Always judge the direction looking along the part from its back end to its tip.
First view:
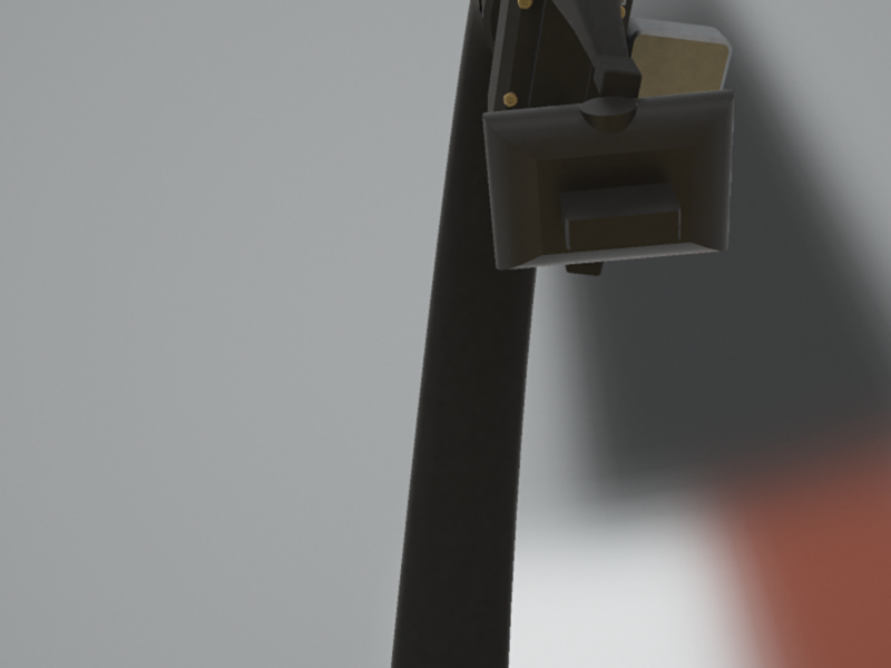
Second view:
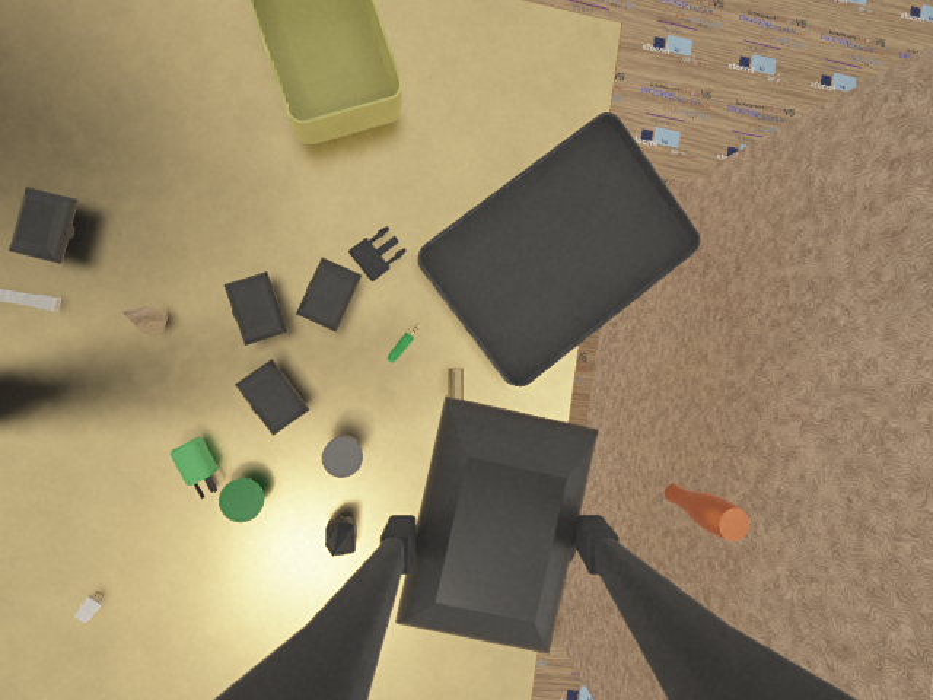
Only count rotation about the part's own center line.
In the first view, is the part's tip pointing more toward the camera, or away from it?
toward
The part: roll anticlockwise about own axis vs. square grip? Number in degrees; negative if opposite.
-13
